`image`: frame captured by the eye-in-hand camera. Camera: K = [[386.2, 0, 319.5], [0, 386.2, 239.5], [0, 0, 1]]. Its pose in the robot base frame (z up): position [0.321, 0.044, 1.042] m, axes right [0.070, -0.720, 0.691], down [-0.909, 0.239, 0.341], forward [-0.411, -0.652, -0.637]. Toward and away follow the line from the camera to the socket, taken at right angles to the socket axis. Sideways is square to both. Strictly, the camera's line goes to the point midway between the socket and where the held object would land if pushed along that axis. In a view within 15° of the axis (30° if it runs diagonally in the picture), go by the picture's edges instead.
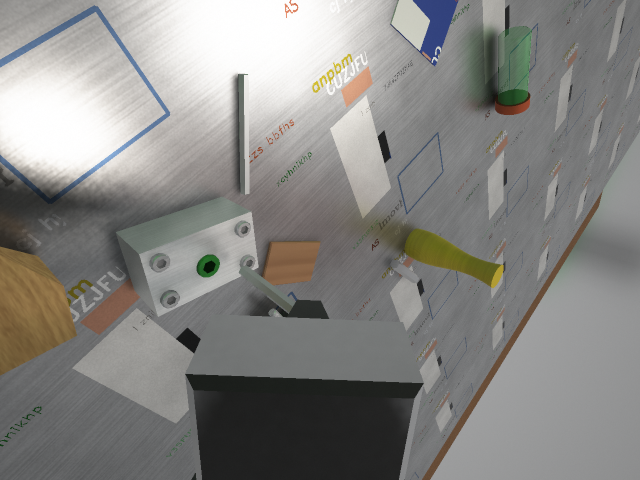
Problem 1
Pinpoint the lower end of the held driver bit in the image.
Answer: (243,270)
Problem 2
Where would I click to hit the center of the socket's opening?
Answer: (209,266)
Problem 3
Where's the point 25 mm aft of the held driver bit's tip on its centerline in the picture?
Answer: (284,302)
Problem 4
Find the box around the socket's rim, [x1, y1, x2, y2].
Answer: [203, 260, 215, 273]
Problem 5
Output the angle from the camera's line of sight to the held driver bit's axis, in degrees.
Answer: 46°
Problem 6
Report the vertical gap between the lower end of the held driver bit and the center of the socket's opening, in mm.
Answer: 10.0 mm
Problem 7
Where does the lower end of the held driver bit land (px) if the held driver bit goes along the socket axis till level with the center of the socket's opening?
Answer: (229,260)
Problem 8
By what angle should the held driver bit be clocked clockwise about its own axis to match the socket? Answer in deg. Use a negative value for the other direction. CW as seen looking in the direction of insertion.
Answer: -8
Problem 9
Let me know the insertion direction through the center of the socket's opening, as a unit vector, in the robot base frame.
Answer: [0.00, 0.00, -1.00]
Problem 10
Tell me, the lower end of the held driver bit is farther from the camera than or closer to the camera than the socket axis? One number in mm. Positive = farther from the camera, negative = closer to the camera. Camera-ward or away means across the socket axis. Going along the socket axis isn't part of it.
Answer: 5.7
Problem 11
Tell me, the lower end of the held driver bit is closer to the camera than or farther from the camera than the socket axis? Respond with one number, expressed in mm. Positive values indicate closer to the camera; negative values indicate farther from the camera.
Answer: -5.7
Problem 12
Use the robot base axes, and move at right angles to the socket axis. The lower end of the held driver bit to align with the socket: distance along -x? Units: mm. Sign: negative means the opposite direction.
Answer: 0.2
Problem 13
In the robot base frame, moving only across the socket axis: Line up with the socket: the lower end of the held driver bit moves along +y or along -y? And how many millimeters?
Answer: +y, 8.6 mm
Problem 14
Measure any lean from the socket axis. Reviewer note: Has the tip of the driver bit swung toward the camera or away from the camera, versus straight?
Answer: The tip has swung 3° toward the camera.
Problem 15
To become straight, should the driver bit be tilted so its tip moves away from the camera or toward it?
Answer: It should be tilted so its tip moves away from the camera.
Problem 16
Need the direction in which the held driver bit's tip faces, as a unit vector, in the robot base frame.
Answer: [0.06, 0.00, -1.00]
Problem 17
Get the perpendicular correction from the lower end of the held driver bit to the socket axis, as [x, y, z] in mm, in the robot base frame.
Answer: [-0.2, 8.6, 0.0]
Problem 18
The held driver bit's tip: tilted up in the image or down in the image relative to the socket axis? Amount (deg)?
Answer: up, 2°
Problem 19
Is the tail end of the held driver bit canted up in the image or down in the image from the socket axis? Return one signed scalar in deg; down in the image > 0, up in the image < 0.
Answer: 2
